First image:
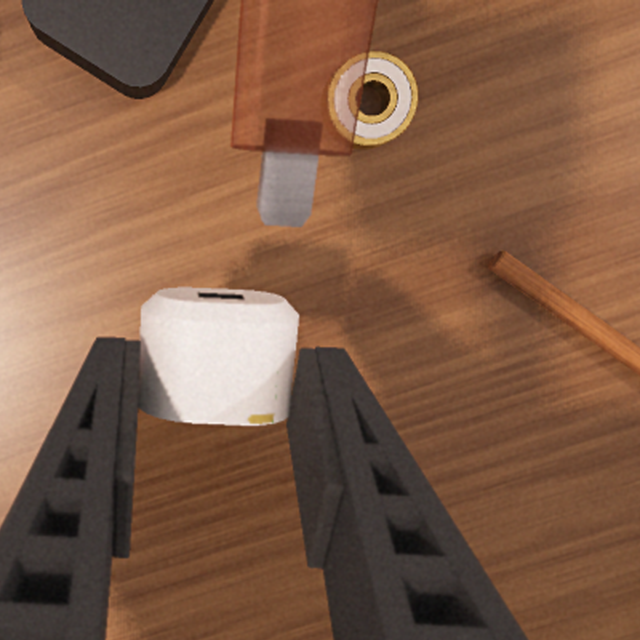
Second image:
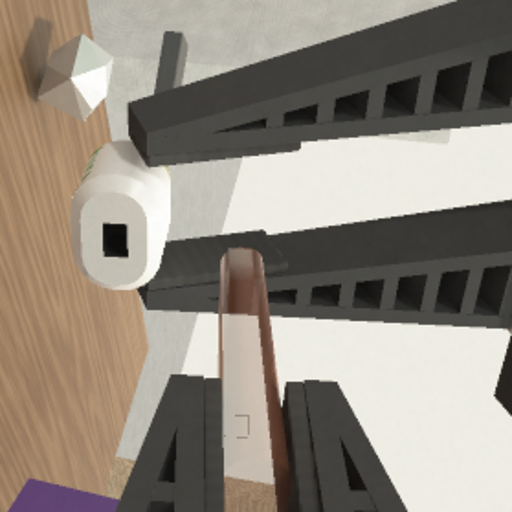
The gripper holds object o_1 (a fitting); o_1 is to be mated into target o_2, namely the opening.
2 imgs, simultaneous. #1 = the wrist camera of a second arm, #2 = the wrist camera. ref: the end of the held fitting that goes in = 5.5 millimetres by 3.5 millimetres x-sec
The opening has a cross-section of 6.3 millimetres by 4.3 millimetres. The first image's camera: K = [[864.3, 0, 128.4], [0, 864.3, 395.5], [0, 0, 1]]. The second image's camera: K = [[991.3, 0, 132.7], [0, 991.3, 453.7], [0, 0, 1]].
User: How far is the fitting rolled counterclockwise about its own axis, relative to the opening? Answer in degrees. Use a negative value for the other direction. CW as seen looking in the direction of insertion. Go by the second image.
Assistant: 0
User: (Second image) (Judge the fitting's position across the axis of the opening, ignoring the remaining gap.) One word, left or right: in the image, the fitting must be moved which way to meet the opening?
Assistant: left
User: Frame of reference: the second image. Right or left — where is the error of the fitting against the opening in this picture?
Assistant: Right
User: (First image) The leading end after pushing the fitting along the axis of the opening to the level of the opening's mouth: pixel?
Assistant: (271, 331)
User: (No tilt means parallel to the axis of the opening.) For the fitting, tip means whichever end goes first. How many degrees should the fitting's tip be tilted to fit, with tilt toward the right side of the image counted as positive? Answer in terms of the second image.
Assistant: 5°
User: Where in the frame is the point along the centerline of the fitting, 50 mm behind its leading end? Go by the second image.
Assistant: (250, 469)
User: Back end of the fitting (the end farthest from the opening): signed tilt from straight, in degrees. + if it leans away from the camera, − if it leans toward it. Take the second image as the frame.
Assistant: -2°
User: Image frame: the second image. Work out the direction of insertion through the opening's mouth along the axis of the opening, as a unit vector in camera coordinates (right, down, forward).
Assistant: [0.14, -0.64, 0.75]
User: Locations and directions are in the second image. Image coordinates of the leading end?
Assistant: (238, 260)
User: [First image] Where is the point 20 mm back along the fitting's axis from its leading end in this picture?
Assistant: (305, 26)
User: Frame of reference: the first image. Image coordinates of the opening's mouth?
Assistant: (220, 296)
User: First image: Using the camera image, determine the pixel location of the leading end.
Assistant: (281, 224)
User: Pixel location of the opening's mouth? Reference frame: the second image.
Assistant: (115, 240)
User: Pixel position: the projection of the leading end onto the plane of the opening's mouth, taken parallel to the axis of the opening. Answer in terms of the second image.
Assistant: (243, 224)
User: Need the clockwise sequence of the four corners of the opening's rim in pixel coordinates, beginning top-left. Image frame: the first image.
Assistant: (197, 292), (242, 294), (245, 299), (198, 297)
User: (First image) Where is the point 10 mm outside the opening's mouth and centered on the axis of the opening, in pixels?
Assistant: (226, 222)
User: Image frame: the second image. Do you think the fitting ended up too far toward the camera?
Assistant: Yes
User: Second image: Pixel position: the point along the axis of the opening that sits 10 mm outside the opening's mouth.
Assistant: (105, 270)
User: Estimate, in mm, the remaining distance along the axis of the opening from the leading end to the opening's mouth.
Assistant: 12 mm
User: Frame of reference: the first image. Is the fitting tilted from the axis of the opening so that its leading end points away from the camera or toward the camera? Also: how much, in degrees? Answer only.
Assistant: Away, 5°
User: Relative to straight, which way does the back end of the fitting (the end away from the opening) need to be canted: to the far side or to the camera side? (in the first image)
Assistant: Far side
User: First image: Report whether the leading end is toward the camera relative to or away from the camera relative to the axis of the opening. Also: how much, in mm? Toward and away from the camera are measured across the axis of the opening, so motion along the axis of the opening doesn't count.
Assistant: Toward, 21 mm
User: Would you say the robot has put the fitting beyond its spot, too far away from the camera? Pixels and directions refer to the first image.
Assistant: No
